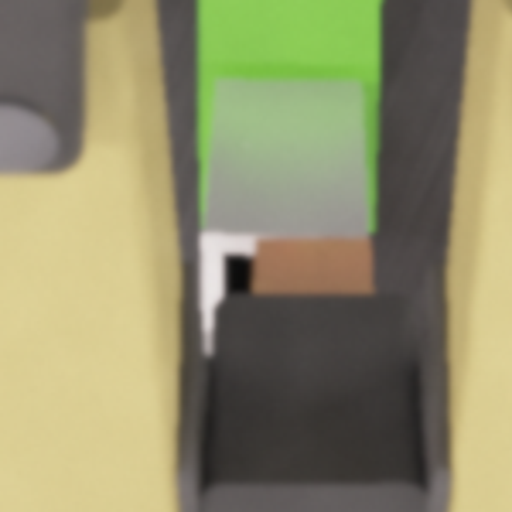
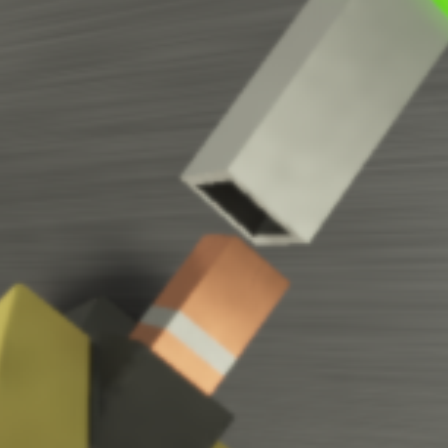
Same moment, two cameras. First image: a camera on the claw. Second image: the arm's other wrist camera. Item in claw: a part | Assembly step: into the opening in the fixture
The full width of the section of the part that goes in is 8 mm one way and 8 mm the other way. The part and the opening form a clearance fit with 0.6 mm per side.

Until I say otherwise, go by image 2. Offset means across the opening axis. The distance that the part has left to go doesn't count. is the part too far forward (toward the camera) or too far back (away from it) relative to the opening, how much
too far forward, 3 mm
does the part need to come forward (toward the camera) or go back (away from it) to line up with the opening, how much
back, 3 mm
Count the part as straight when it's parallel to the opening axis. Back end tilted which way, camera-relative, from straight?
Away from the camera.
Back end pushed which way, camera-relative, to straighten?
Toward the camera.
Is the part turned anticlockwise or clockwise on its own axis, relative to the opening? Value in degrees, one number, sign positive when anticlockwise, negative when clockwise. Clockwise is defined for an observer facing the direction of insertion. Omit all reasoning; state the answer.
1
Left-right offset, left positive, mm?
-3 mm
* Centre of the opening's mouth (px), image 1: (285, 311)
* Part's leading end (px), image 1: (312, 286)
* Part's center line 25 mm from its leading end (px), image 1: (313, 489)
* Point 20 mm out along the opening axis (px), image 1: (282, 450)
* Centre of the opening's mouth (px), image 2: (242, 209)
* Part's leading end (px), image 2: (247, 257)
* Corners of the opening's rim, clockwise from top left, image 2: (194, 185), (231, 179), (291, 234), (252, 236)
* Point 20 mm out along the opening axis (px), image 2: (136, 358)
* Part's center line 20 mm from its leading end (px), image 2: (134, 411)
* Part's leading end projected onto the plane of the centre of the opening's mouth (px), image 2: (274, 219)
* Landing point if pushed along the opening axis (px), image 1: (312, 255)
